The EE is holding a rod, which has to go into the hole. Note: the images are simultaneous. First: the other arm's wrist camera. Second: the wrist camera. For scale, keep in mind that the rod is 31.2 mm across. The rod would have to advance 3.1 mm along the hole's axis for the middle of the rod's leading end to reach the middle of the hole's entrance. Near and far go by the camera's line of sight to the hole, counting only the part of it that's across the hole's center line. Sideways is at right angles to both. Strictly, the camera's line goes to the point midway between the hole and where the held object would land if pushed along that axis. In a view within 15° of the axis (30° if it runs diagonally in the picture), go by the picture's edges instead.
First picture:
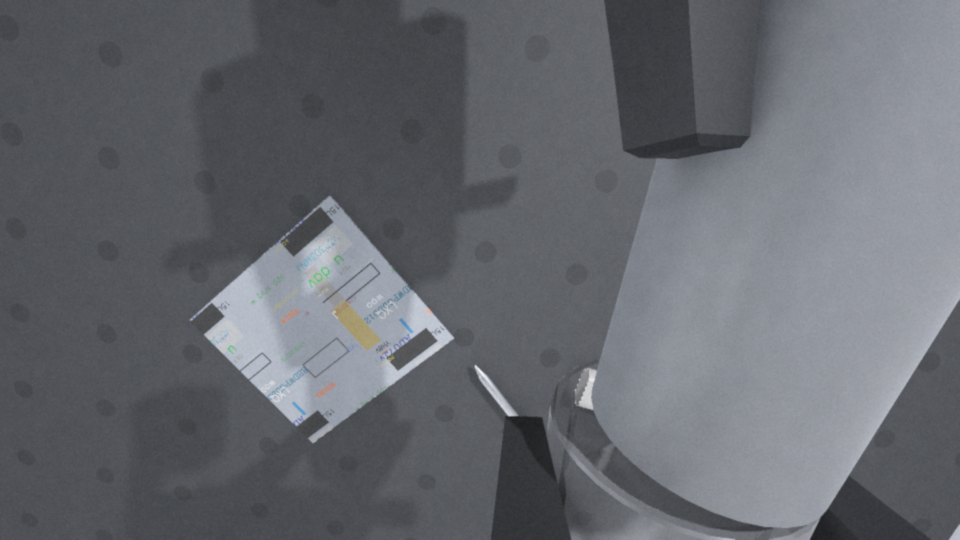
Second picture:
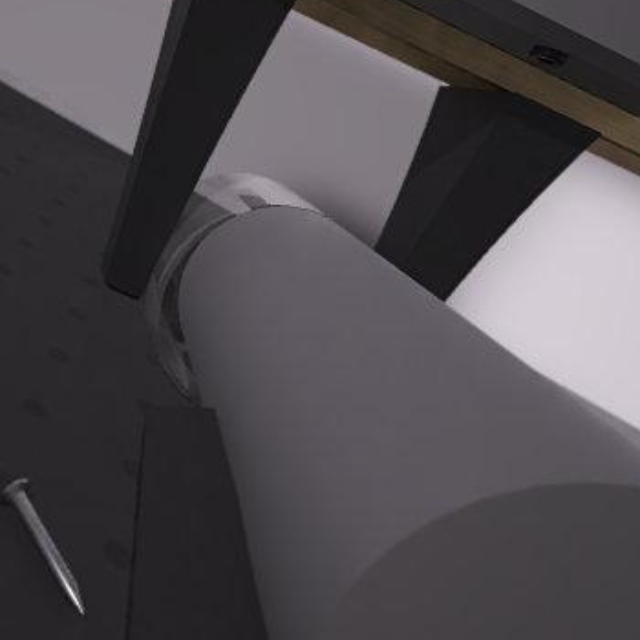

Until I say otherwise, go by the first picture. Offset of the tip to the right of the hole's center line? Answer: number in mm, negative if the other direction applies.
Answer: 3.3
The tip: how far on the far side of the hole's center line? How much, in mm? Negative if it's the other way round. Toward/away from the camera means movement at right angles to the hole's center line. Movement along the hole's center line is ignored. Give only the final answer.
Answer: -2.3
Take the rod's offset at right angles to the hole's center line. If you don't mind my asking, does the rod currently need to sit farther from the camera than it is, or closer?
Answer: farther
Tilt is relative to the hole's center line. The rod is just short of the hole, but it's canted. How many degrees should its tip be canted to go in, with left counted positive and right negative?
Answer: -4°
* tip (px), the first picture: (697, 425)
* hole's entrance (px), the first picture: (671, 423)
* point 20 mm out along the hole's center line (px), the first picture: (702, 311)
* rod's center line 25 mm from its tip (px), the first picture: (762, 269)
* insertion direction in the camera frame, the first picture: [-0.05, 0.94, 0.35]
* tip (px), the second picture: (277, 303)
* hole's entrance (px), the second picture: (268, 319)
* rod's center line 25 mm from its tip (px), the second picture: (325, 373)
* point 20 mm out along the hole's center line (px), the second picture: (311, 379)
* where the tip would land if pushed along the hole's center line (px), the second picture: (271, 295)
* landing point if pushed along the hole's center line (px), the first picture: (692, 441)
